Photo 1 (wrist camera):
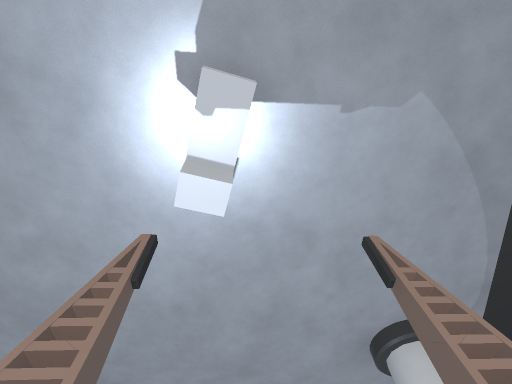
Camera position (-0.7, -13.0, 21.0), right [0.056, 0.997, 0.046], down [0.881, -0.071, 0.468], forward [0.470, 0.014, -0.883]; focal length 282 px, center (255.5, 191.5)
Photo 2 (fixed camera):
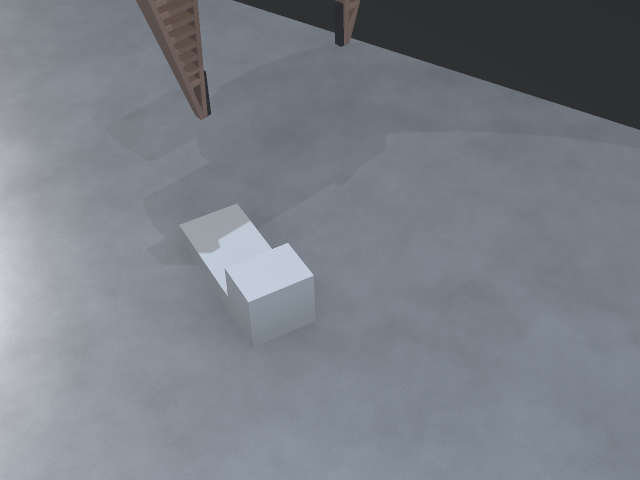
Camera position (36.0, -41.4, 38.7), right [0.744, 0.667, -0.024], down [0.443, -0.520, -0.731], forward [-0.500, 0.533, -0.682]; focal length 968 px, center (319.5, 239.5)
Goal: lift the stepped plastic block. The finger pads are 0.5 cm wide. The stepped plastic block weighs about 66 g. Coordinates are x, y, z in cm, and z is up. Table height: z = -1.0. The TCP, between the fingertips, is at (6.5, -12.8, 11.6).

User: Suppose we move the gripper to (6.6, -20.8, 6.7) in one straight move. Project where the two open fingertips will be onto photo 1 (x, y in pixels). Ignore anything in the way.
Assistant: (36, 196) and (190, 199)

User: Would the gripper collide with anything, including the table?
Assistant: No

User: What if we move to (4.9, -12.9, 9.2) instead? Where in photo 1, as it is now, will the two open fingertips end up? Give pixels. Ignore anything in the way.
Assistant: (160, 177) and (343, 181)
